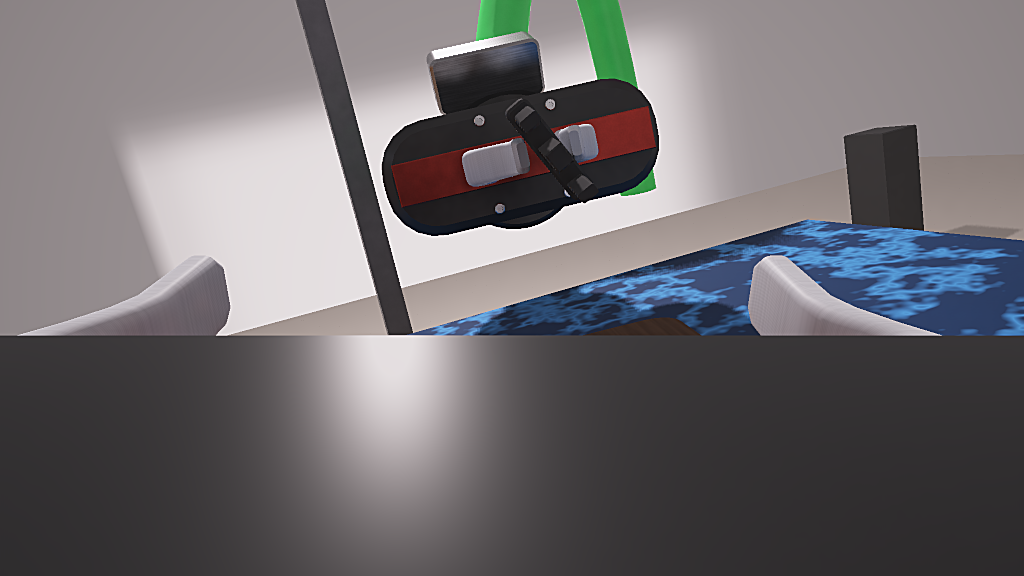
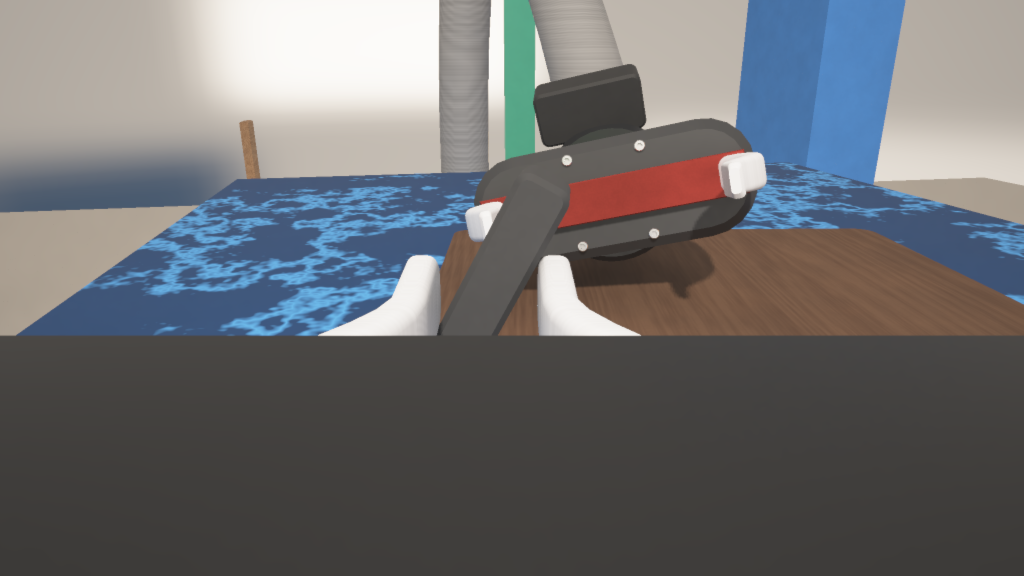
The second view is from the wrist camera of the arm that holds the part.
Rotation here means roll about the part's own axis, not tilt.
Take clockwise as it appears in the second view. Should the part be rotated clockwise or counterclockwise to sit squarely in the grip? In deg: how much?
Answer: Counterclockwise, 28°

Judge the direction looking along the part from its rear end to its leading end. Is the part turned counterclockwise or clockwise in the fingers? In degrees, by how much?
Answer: Clockwise, 28°
